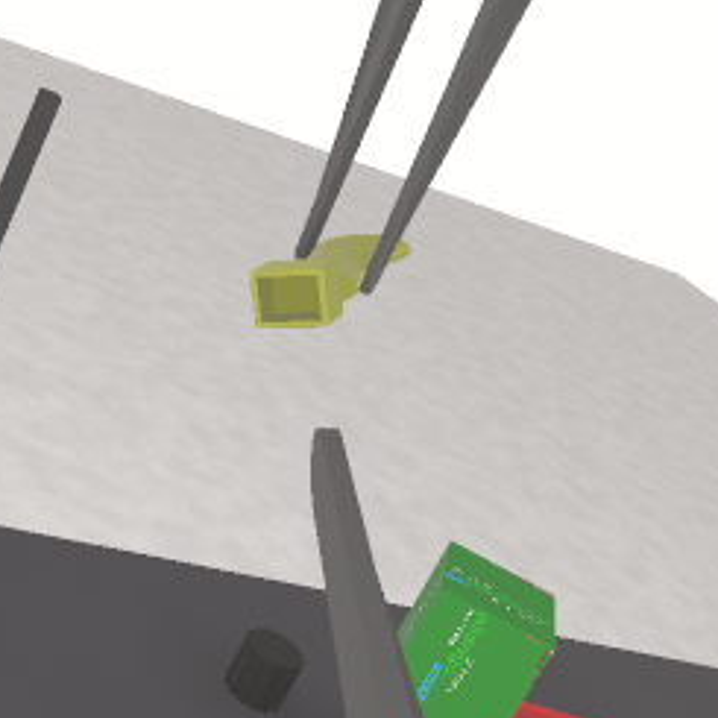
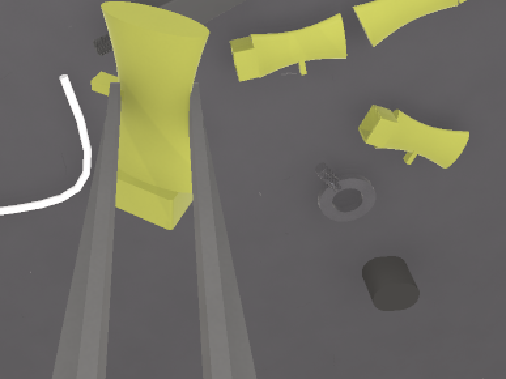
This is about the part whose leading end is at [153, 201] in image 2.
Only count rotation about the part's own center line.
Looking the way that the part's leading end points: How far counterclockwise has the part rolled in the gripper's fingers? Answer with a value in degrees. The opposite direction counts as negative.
-29.4
